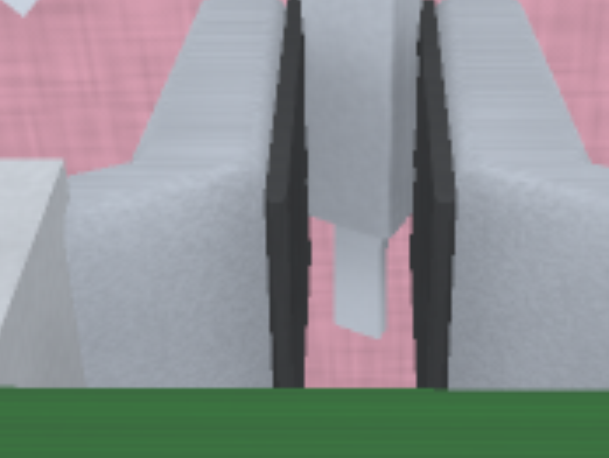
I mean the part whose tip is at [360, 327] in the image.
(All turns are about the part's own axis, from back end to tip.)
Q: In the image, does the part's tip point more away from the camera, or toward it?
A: away
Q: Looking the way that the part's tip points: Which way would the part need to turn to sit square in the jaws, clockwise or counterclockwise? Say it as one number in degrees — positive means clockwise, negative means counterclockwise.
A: -27
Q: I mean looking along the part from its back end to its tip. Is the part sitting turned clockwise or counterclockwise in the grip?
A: clockwise
